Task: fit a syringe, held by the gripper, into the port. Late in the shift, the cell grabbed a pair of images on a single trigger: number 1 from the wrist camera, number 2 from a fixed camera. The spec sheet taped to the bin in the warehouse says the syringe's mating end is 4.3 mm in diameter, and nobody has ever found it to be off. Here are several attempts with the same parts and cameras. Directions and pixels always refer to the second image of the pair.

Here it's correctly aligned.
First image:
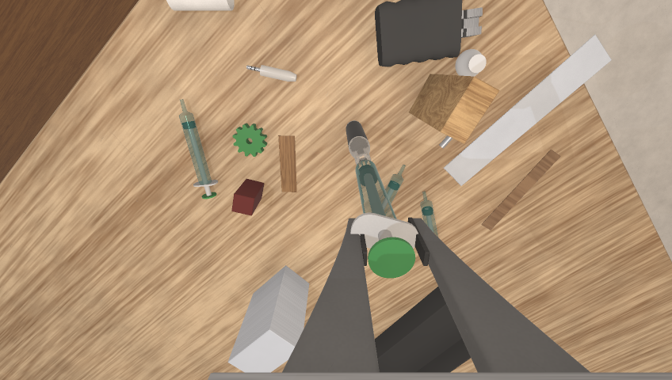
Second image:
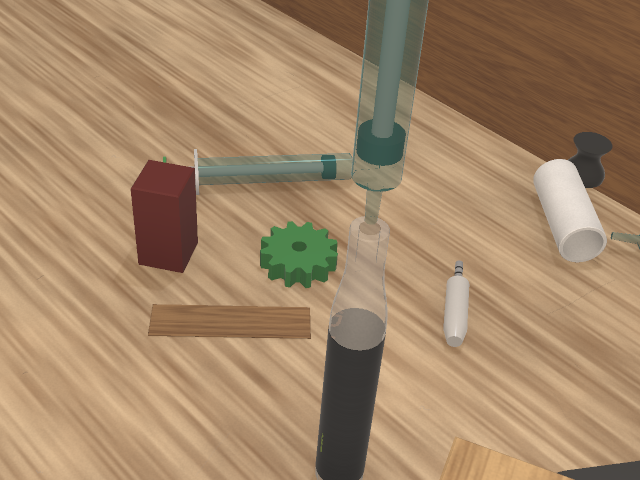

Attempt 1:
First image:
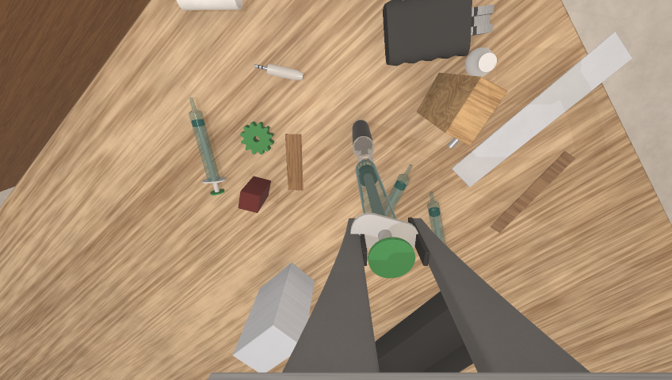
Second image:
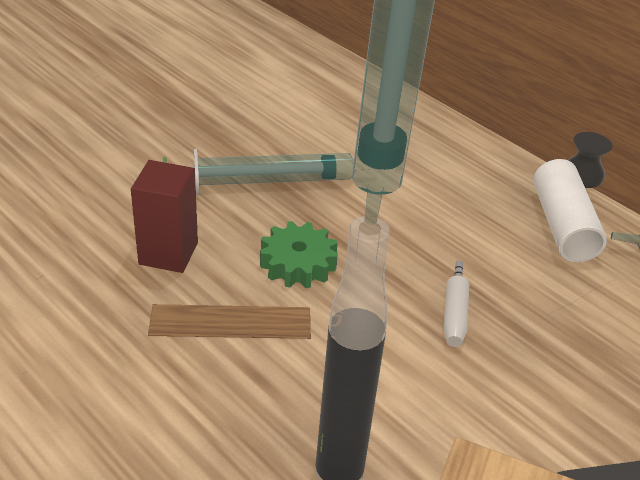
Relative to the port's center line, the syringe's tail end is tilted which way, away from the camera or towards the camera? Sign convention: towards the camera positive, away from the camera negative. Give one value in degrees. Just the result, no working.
3

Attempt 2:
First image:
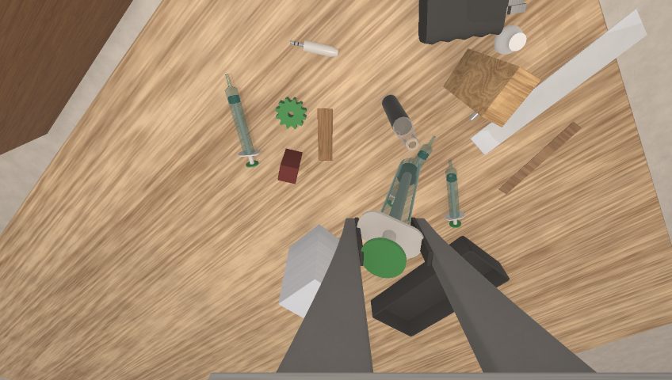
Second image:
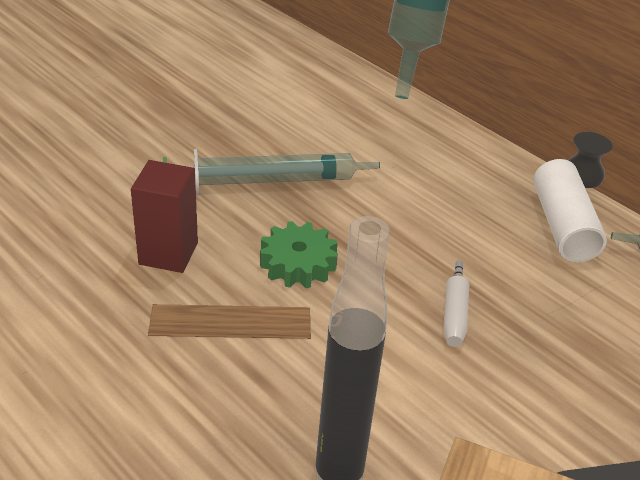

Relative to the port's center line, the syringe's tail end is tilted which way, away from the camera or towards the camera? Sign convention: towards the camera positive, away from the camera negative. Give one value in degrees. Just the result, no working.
-20

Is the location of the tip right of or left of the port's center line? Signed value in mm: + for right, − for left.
3.7

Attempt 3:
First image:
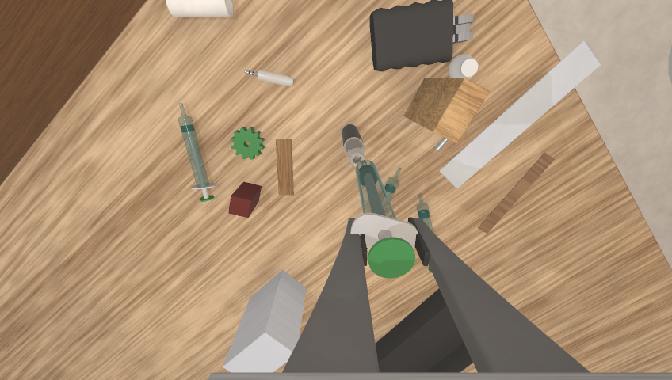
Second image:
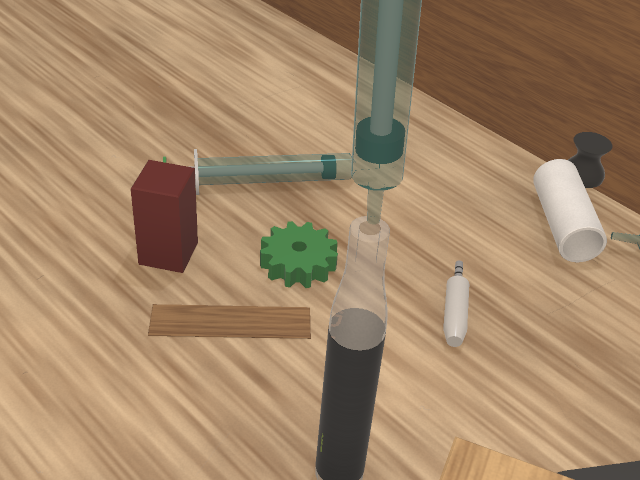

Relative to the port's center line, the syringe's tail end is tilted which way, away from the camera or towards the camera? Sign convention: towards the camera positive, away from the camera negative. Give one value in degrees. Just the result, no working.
0

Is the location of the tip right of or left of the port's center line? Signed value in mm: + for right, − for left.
0.7

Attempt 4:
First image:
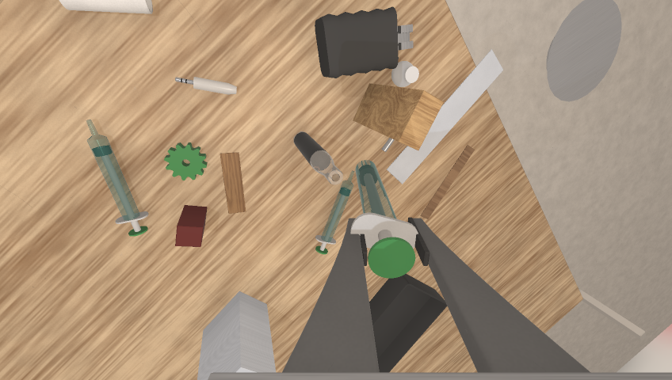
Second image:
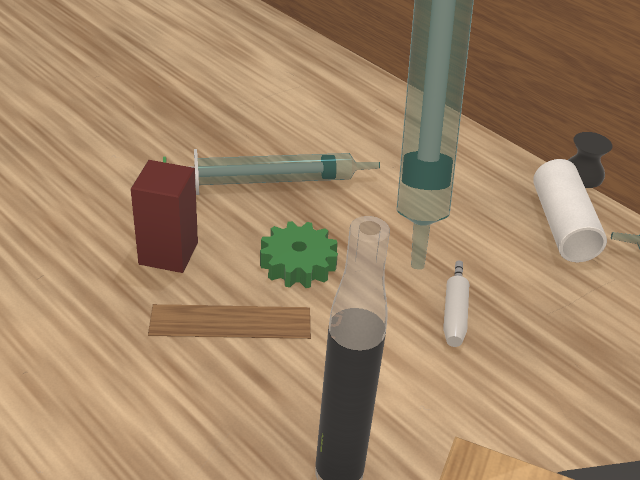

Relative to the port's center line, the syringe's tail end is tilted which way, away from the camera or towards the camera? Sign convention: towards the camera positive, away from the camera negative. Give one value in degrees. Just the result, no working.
-18

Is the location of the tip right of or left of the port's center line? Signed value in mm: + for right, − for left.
13.9

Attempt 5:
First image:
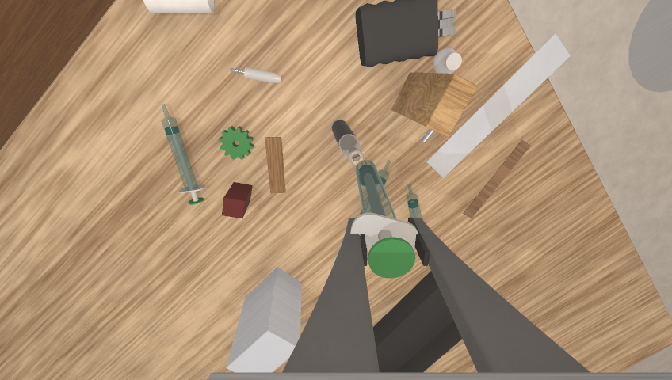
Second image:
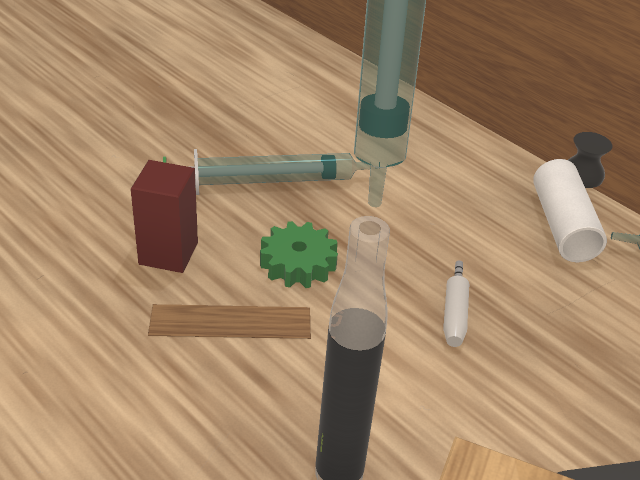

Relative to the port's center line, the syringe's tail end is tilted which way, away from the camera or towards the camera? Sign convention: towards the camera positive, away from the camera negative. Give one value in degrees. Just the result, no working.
-5

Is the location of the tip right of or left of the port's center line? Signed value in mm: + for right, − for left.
0.4
